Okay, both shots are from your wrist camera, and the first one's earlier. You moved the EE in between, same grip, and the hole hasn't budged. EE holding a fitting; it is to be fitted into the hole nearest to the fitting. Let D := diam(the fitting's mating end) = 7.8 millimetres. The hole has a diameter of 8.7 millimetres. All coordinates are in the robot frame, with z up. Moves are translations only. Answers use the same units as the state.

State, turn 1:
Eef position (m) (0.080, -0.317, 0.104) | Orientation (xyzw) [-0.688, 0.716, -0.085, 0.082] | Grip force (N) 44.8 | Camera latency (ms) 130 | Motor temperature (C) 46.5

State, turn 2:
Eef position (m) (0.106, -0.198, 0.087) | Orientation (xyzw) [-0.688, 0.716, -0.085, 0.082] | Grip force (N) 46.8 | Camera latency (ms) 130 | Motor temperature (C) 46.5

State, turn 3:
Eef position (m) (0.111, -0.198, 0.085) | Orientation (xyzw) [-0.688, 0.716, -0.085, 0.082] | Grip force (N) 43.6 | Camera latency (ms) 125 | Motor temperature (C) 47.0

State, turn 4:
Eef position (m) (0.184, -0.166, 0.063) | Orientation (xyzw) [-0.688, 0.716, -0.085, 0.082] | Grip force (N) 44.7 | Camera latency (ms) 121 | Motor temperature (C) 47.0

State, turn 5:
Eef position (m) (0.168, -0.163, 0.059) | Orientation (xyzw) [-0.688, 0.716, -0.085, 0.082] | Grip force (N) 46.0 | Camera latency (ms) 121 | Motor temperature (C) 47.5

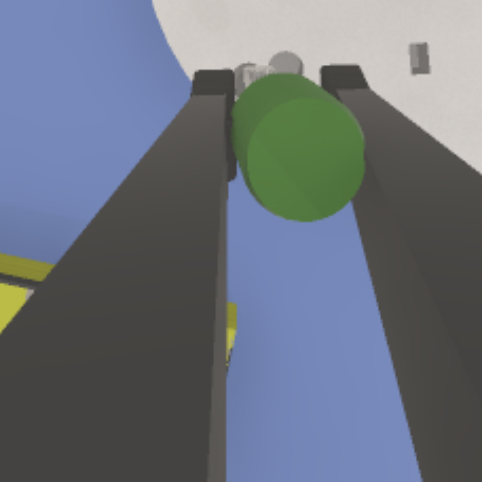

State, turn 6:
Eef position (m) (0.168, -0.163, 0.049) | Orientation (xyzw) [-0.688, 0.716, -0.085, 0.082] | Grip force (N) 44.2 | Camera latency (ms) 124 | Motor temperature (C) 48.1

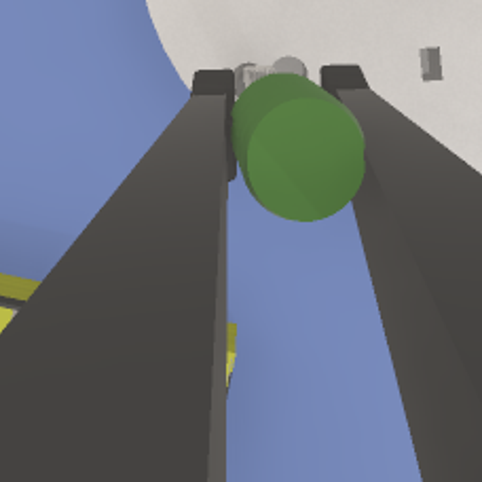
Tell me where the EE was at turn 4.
(0.184, -0.166, 0.063)

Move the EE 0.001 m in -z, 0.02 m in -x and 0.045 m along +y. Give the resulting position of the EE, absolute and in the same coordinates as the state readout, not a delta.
(0.148, -0.118, 0.048)
